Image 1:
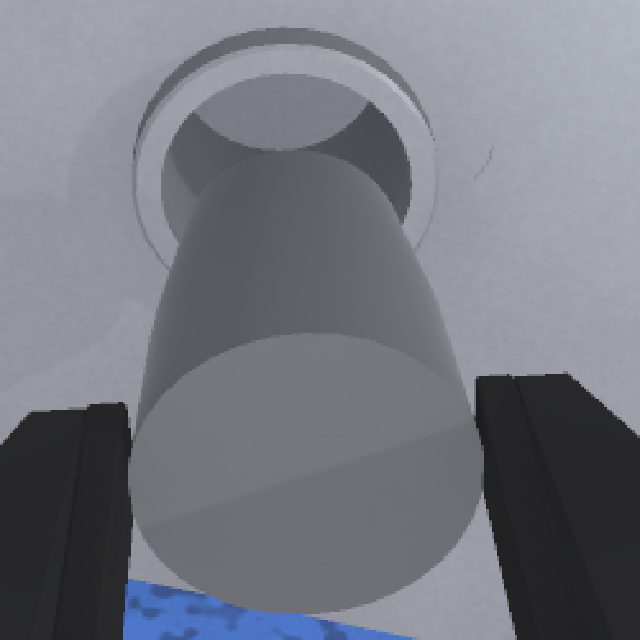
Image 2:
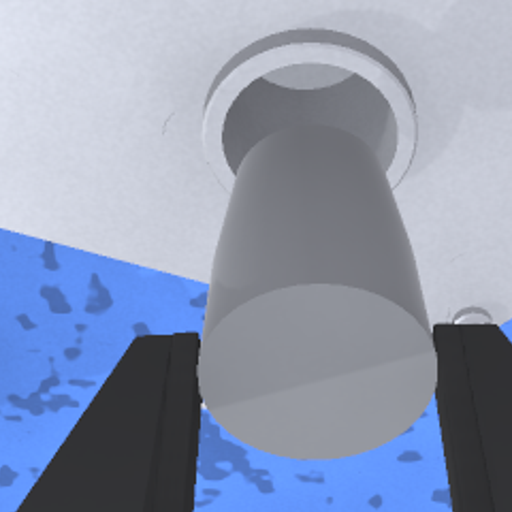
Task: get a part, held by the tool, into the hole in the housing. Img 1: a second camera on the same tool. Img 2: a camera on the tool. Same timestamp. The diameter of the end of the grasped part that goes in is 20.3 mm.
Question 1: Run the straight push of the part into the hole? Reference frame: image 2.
Yes. It's lined up and straight, so guide it straight in.
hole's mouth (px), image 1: (287, 189)
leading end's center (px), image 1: (292, 247)
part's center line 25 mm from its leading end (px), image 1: (305, 446)
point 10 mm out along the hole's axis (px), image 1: (291, 249)
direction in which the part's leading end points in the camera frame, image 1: [-0.09, -0.50, 0.86]
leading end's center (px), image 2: (310, 188)
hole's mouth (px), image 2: (310, 139)
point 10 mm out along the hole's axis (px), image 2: (311, 189)
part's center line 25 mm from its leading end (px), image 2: (316, 348)
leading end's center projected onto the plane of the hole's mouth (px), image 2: (309, 139)
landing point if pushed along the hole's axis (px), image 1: (288, 189)
